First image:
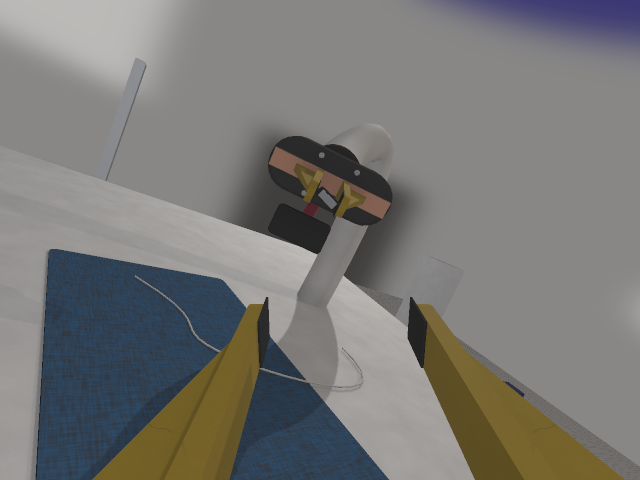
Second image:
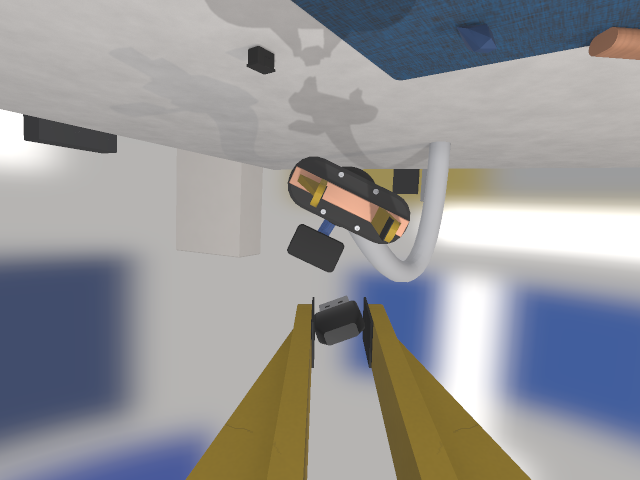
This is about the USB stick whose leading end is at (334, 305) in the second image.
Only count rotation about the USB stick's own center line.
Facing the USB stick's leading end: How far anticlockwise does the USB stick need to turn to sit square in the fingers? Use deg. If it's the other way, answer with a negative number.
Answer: +20
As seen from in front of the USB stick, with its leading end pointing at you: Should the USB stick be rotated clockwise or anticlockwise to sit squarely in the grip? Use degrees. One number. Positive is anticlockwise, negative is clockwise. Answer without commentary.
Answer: +20
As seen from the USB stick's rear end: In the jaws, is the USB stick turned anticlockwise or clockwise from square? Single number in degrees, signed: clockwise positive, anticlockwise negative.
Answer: -20
